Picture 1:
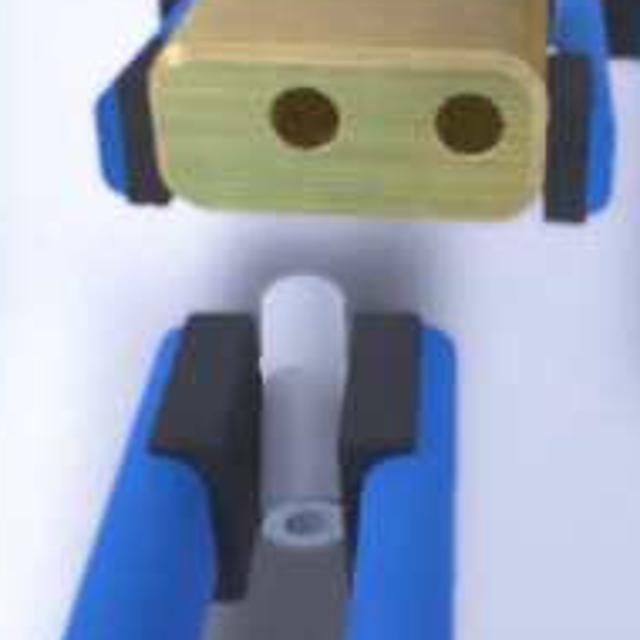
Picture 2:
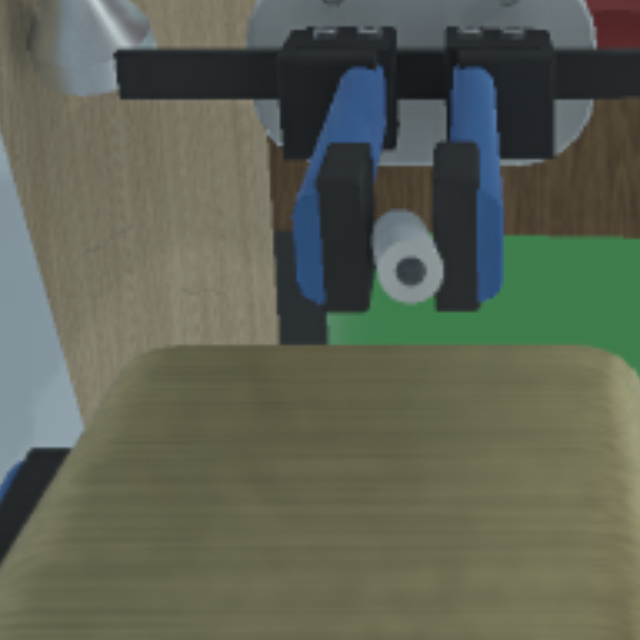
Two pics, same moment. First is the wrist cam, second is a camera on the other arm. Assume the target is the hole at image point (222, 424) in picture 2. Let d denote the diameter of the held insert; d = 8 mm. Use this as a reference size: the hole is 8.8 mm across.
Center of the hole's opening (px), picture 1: x=469, y=126
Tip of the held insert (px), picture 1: x=303, y=301
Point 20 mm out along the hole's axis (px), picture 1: x=459, y=211
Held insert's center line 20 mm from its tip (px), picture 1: x=305, y=474
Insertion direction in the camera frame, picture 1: [0.04, -0.49, 0.87]
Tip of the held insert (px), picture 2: x=411, y=271
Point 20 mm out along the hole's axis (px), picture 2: x=263, y=327
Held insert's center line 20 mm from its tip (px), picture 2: x=401, y=243
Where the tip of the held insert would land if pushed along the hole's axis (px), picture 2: x=375, y=432
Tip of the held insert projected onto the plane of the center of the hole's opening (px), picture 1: x=352, y=128

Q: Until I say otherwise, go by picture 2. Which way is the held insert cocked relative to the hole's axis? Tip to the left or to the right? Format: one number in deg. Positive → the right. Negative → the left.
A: 4.4

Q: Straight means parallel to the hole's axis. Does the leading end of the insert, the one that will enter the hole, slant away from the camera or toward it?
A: toward

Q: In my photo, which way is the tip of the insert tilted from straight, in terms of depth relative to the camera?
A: Toward the camera

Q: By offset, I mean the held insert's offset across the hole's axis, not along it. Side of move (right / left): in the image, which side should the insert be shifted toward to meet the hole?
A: Left

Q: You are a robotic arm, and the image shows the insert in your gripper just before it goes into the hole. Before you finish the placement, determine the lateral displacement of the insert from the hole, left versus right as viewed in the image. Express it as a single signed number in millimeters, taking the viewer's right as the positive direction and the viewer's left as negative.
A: +14 mm
